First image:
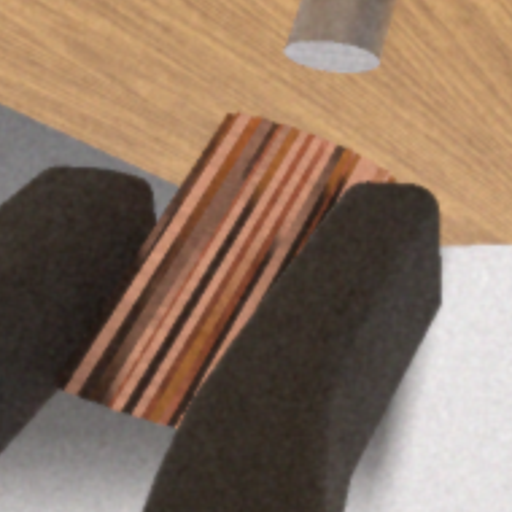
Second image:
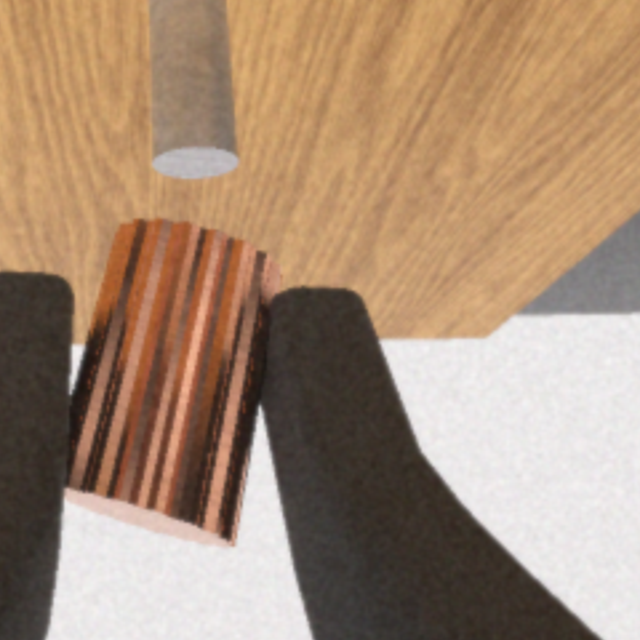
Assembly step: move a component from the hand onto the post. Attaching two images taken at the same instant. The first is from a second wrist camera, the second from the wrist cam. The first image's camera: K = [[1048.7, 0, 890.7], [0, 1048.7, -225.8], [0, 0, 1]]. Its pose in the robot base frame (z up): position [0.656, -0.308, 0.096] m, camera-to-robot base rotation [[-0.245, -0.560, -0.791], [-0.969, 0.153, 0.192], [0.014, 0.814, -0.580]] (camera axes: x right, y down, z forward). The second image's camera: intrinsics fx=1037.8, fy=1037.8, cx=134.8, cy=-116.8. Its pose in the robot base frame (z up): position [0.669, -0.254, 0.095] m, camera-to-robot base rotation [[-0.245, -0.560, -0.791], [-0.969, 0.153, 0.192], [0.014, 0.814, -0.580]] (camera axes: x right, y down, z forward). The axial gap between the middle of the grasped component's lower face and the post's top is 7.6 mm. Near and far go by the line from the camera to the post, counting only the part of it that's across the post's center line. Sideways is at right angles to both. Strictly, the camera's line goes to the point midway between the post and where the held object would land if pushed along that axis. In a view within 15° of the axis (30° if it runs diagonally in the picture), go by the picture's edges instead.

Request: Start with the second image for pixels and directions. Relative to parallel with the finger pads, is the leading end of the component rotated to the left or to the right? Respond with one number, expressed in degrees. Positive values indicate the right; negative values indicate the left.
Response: 13
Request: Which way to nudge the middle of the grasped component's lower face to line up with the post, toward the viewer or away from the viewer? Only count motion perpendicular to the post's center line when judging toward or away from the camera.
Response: Toward
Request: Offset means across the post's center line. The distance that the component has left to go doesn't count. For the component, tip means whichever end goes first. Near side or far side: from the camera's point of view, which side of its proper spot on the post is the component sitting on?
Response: Far side
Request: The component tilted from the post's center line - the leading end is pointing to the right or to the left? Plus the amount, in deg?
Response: Right, 15°
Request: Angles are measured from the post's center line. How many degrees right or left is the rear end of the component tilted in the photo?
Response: 15° left.
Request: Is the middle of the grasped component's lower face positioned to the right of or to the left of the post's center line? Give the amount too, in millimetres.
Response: 0 mm
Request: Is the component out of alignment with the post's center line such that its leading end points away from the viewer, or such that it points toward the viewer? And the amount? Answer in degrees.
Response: Away, 2°
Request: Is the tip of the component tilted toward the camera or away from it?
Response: away
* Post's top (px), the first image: (332, 57)
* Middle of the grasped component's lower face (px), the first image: (312, 148)
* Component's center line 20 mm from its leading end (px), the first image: (161, 406)
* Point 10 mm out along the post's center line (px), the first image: (297, 172)
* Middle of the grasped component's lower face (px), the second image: (198, 253)
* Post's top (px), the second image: (195, 163)
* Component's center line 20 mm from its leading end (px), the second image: (140, 509)
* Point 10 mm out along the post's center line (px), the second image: (201, 277)
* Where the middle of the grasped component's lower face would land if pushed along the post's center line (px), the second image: (194, 168)
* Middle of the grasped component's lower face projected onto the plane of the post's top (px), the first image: (338, 62)
